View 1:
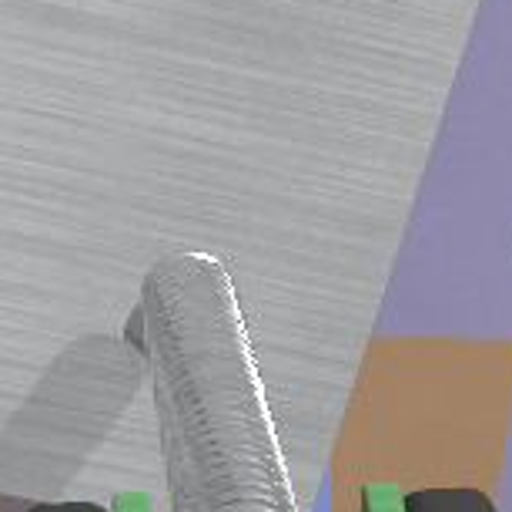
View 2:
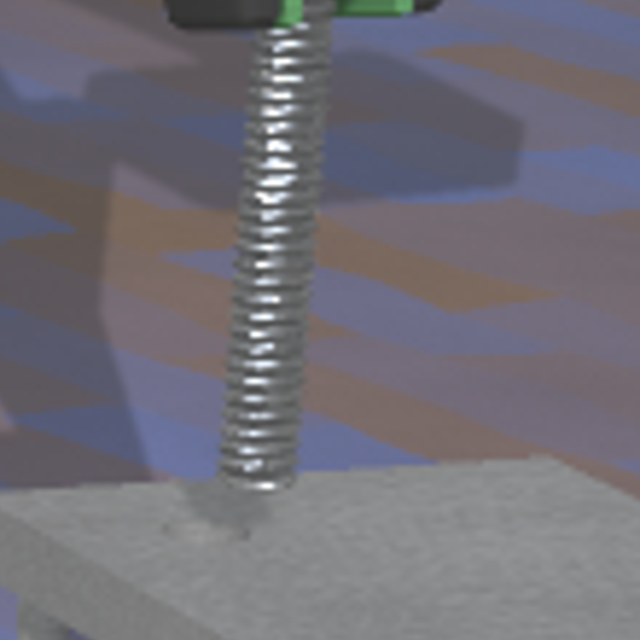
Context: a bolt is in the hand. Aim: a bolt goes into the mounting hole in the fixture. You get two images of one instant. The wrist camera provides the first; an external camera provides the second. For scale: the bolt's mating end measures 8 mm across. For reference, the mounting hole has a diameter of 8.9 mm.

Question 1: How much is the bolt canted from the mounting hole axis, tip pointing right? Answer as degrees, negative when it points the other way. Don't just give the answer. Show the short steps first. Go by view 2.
Tip at (256, 480)
30 mm back along its center line: (281, 170)
If it were straight, that would be at (279, 169)
The difference has a component of 2.5 px right
At about 10.63 px/mm, that's 2.5 / 10.63 = 0.2 mm
Its rear end leans asin(0.2 / 30) = 0° that way
Answer: 0
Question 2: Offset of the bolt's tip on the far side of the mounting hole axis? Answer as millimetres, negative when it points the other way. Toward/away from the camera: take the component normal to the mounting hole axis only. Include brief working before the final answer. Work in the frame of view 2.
View 2: tip at (256, 480), mounting hole at (205, 531)
View 1: tip at (188, 294), mounting hole at (176, 337)
Let g be the gap along the axis, d the offset away from view 2's camera, and s the offset to the right in view 2
s ≈ 4.4 mm
In view 2 it looks 5.1 mm out along the axis: 0.97 g + 0.25 d = 5.1
In view 1 it looks 1.5 mm across the axis (right is positive): -0.8 d - 0.6 s = 1.5
Solving: g = 6.6 mm, d = -5.2 mm
Answer: -5.2
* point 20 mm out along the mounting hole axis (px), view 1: (195, 450)
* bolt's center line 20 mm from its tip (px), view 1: (211, 405)
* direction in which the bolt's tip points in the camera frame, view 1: [-0.03, -0.39, 0.92]
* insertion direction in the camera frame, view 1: [-0.03, -0.41, 0.91]
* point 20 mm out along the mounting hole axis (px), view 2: (220, 326)
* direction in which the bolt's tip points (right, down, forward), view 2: [-0.08, 0.99, 0.12]
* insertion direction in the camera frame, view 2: [-0.07, 0.99, 0.11]
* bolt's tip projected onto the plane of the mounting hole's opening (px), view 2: (251, 549)
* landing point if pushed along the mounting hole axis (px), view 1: (181, 261)
